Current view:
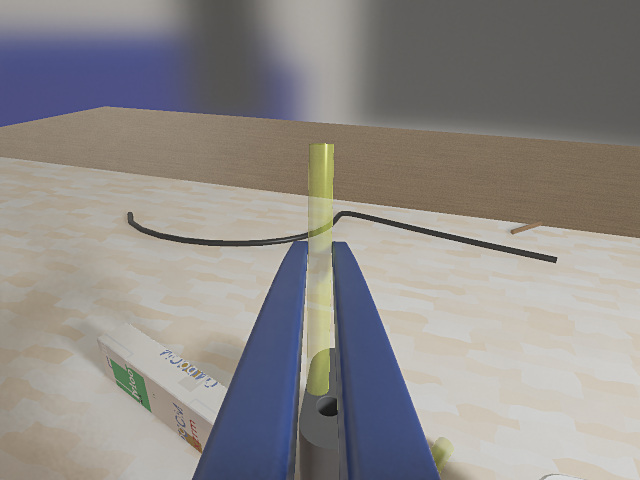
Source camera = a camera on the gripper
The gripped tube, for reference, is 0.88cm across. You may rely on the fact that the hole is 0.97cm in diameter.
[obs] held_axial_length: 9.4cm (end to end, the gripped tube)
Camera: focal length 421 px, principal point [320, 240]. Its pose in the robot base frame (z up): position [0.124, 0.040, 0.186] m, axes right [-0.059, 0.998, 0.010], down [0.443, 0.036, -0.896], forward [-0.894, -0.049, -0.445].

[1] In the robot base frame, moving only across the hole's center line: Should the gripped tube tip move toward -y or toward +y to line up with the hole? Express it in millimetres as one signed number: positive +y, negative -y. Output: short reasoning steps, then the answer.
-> Move to the right ≈ 4.6 mm, along [-0.04, 1.00, 0.00]
Move away from the viewer ≈ -1.8 mm, along [-1.00, -0.04, 0.00]
y: 4.6 × 1.0 + -1.8 × -0.04 = 4.7 mm
=> 4.7
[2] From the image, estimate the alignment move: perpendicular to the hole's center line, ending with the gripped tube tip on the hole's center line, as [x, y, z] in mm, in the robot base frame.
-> [1.7, 4.6, 0.0]
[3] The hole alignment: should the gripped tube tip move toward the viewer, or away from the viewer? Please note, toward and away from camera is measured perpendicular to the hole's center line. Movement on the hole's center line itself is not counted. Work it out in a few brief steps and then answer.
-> Tip at [317, 390], hole at [329, 405]
Gap along the axis ≈ 6.2 mm
Pushed straight in, it lands at [317, 401]
Its miss has a component of 3.7 px away from the viewer
Scale that way ≈ 2.01 px/mm
Offset = 3.7 / 2.01 = 1.8 mm
=> Toward
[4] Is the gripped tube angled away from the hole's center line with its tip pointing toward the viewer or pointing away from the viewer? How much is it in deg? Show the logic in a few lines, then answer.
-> If it were straight, the gripped tube would be seen about 44° from end-on
It's seen about 60° from end-on
Its rear end leans 60 - 44 = 16° away from the viewer, so its tip points toward the viewer
=> Toward, 16°
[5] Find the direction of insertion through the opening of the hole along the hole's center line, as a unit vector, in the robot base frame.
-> [0.00, 0.00, -1.00]
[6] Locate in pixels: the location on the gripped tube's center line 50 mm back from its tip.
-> [319, 265]
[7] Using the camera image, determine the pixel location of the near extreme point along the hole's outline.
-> [328, 415]
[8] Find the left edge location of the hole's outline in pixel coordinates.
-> [316, 405]
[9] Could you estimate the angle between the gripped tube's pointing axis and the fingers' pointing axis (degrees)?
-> 104°
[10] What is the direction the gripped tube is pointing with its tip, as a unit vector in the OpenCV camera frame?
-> [-0.02, 0.98, 0.18]
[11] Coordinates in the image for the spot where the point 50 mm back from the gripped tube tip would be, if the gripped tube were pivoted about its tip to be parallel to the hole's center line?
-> [318, 281]
